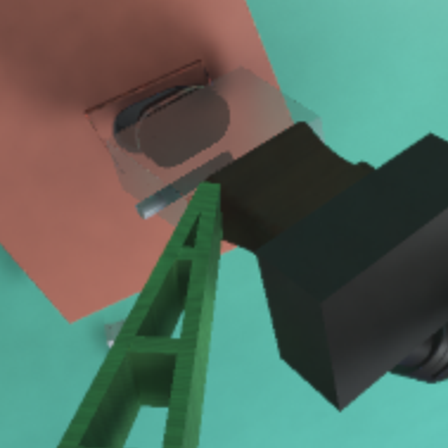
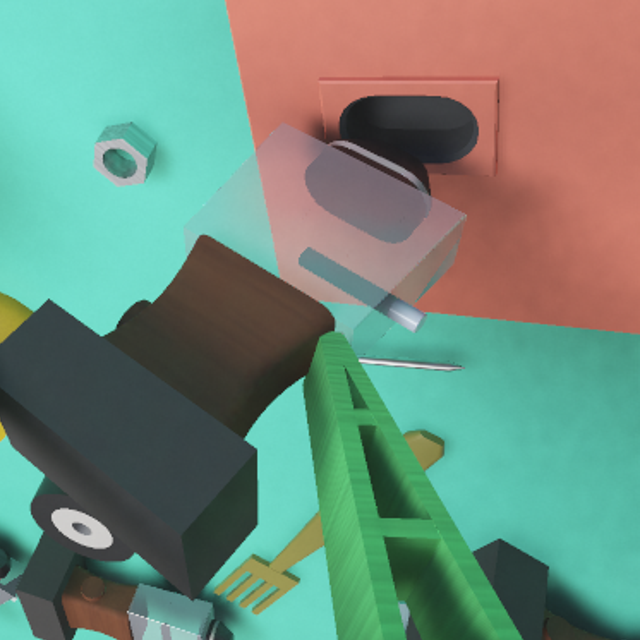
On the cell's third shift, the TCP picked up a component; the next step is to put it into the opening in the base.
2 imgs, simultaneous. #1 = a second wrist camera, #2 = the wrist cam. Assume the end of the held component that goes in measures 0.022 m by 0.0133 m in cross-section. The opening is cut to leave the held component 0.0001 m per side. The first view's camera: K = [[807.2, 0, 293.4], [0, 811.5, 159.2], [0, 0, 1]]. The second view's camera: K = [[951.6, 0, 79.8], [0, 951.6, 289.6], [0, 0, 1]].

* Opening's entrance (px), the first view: (161, 120)
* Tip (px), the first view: (164, 112)
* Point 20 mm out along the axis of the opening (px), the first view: (177, 171)
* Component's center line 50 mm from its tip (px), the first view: (298, 205)
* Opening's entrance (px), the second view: (406, 130)
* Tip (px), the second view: (392, 163)
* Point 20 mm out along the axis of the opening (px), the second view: (385, 206)
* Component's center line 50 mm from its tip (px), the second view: (218, 344)
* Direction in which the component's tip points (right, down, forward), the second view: [0.69, -0.64, 0.34]
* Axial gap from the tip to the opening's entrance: 3.9 mm
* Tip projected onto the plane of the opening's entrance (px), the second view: (396, 149)
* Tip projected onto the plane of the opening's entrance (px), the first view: (161, 103)
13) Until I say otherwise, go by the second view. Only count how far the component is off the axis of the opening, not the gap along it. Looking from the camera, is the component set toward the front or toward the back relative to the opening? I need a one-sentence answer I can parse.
It is set toward the back.
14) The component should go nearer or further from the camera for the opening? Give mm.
Nearer, 5.0 mm.
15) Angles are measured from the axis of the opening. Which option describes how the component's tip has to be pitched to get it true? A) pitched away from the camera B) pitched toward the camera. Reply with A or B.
A
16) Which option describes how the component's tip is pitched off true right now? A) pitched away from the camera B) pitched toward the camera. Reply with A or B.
B
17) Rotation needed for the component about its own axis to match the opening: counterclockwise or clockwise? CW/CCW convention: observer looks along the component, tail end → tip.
Counterclockwise
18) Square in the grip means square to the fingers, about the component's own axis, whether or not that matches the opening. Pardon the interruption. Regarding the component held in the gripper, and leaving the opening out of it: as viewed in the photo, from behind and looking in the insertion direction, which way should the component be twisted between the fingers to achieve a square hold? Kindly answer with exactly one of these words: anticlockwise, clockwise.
clockwise
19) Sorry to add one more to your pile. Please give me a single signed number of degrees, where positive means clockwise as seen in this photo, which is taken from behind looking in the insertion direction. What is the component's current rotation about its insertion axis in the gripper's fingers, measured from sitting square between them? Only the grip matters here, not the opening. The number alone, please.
-12.6
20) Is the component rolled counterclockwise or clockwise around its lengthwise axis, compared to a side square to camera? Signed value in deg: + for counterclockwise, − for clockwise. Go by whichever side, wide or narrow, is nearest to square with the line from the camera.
+23.0
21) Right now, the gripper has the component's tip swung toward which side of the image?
Right
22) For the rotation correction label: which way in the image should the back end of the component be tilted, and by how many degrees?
Right, 22.2°
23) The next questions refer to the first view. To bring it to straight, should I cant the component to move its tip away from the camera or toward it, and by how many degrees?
Tip toward the camera, 4.0°
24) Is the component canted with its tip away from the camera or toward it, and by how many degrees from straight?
Tip away from the camera, 4.0°
